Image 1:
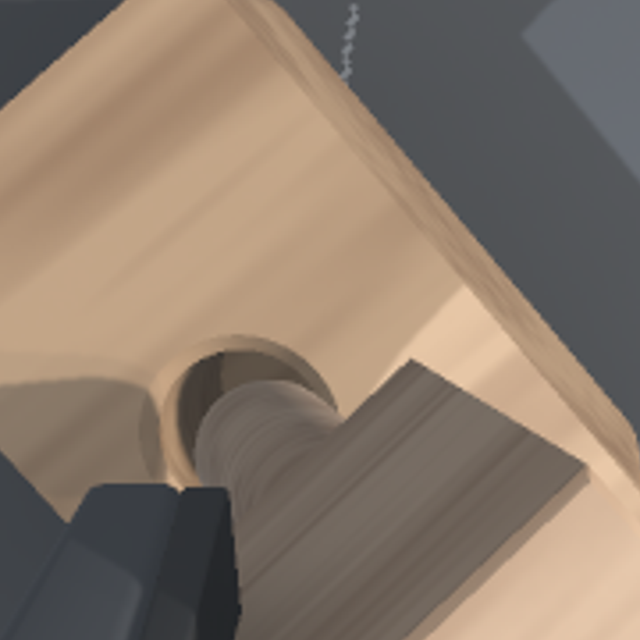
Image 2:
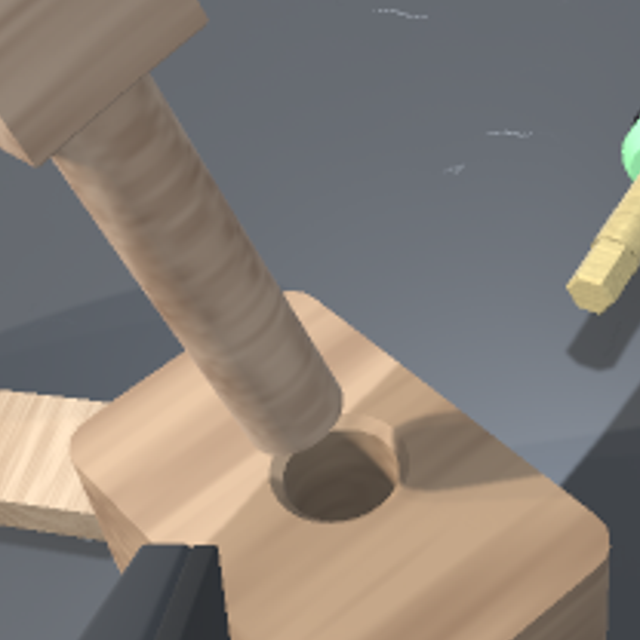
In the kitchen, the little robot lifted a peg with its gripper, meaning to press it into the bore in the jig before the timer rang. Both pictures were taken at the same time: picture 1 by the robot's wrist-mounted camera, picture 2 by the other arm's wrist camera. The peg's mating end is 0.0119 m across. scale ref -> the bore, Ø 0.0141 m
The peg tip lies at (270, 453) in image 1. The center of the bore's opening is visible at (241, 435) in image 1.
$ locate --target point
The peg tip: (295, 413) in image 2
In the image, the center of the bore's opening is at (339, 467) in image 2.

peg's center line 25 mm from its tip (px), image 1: (323, 511)
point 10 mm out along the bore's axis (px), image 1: (224, 454)
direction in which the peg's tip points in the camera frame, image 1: [-0.32, -0.24, 0.92]
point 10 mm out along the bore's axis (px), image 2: (327, 412)
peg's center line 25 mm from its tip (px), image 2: (197, 265)
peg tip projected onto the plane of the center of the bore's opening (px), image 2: (308, 470)
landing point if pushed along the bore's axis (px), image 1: (285, 434)
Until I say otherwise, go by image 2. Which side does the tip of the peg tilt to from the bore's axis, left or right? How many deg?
15° right
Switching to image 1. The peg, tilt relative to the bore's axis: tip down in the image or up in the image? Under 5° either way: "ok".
ok
